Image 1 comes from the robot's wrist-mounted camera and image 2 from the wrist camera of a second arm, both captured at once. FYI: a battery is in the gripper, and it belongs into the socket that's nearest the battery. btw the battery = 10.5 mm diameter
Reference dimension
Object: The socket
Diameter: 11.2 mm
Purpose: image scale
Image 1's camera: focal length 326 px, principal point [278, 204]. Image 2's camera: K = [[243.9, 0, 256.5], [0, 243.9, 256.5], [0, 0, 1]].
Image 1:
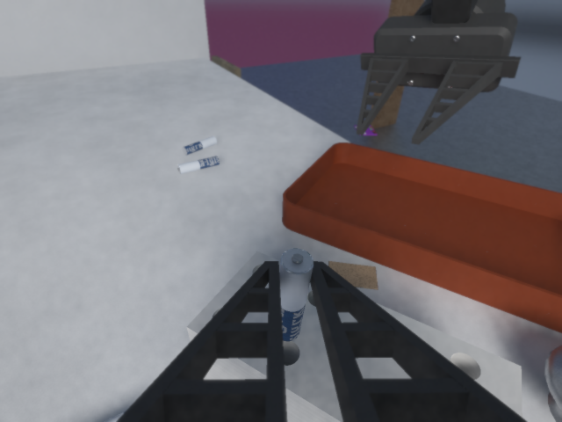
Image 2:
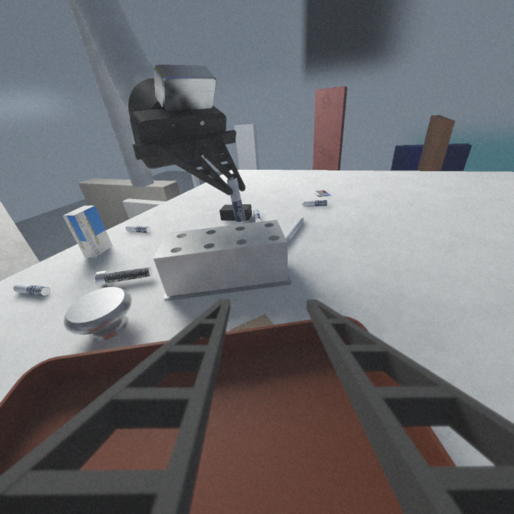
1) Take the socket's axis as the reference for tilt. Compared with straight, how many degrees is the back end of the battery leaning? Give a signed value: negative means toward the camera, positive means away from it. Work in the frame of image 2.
+4.0°

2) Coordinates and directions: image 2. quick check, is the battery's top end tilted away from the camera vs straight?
yes

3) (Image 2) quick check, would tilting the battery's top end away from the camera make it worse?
yes

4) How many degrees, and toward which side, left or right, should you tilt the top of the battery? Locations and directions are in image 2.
5.1 degrees, right

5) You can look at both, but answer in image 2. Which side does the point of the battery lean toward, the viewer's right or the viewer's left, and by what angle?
The viewer's right, 5.1°

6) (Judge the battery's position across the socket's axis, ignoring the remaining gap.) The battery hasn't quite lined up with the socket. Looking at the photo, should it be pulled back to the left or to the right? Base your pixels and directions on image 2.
It should be pulled back to the left.

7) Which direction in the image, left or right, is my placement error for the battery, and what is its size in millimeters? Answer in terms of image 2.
Right, 1.8 mm

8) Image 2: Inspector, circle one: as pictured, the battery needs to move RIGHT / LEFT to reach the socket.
Left

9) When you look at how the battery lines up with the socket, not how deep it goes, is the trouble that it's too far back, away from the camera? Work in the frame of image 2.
No

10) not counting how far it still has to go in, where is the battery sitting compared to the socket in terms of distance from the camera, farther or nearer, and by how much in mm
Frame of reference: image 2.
nearer, 3.0 mm
